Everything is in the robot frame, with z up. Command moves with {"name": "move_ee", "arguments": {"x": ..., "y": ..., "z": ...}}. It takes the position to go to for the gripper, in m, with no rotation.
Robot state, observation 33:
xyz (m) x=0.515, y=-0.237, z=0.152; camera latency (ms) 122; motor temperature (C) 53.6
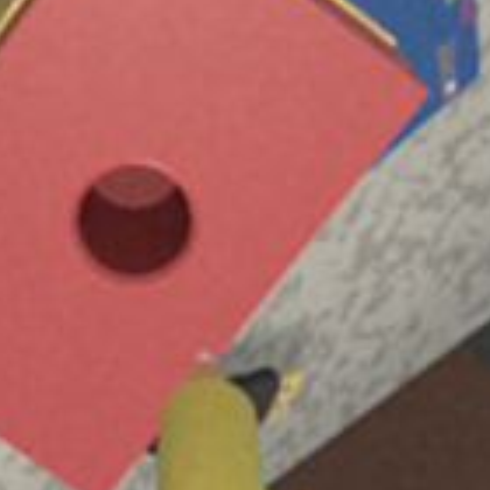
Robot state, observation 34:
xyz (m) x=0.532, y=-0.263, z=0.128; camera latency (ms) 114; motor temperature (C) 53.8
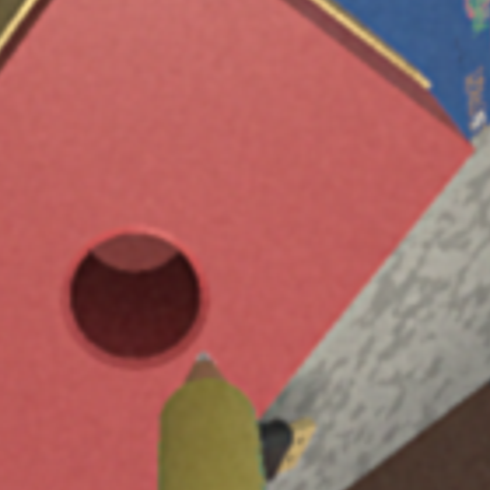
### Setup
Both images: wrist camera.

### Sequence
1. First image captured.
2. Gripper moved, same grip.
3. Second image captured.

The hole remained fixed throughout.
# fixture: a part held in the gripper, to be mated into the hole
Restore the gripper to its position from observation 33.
{"name": "move_ee", "arguments": {"x": 0.515, "y": -0.237, "z": 0.152}}
